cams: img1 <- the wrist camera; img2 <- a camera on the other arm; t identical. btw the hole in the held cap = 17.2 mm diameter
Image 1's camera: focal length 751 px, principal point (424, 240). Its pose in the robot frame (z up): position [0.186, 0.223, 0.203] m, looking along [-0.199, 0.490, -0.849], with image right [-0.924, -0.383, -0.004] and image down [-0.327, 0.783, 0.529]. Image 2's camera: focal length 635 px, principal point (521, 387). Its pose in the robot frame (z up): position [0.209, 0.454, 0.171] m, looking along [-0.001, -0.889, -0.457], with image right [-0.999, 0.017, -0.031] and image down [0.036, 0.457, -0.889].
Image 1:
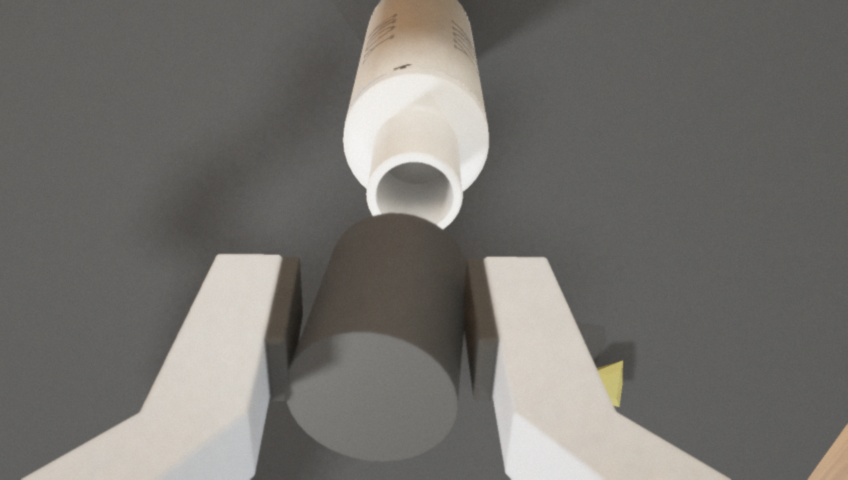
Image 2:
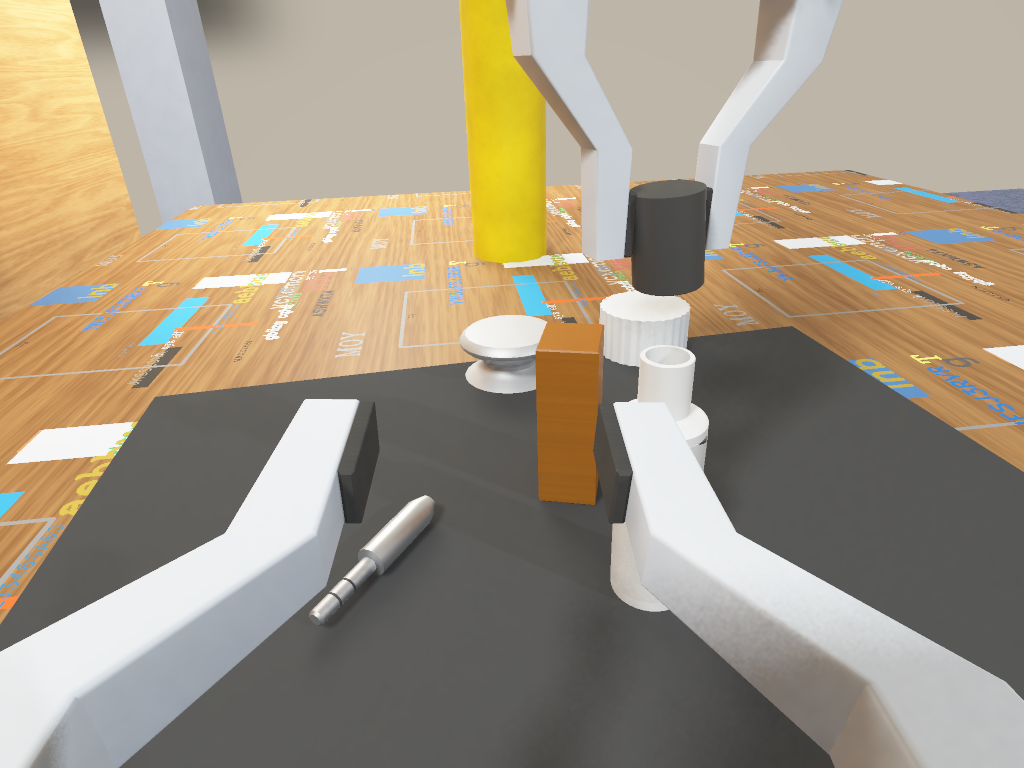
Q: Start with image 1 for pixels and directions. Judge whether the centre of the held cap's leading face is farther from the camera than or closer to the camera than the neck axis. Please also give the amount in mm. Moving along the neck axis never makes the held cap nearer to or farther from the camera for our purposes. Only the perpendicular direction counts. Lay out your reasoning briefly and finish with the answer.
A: Image 1: leading end at (399, 271), neck at (414, 196)
Image 2: leading end at (667, 283), neck at (667, 355)
Let g be the gap along the axis, d the offset away from image 1's camera, and s the offset to the right in image 1
s ≈ -1.9 mm
In image 1 it looks 10.8 mm out along the axis: 0.48 g + 0.88 d + 0.01 s = 10.8
In image 2 it looks 20.4 mm out along the axis: 0.91 g - 0.34 d + 0.23 s = 20.4
Solving: g = 22.8 mm, d = -0.2 mm
Final answer: closer, 0.2 mm
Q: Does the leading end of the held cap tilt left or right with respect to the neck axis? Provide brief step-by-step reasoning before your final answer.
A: Leading end at (399, 271)
20 mm back along its center line: (378, 364)
If it were straight, that would be at (394, 364)
The difference has a component of 15.4 px left
At about 8.25 px/mm, that's 15.4 / 8.25 = 1.9 mm
Its back end leans asin(1.9 / 20) = 5° that way, so its leading end points right
Final answer: right
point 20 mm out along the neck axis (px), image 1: (412, 262)
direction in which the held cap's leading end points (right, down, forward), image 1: [0.10, -0.53, 0.84]
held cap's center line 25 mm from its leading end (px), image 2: (667, 193)
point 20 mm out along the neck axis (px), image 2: (672, 291)
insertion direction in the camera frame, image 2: [0.03, 0.89, 0.46]
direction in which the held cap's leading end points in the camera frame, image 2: [0.12, 0.87, 0.49]
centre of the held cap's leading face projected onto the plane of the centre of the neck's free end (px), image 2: (662, 356)
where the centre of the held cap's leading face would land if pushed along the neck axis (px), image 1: (403, 195)
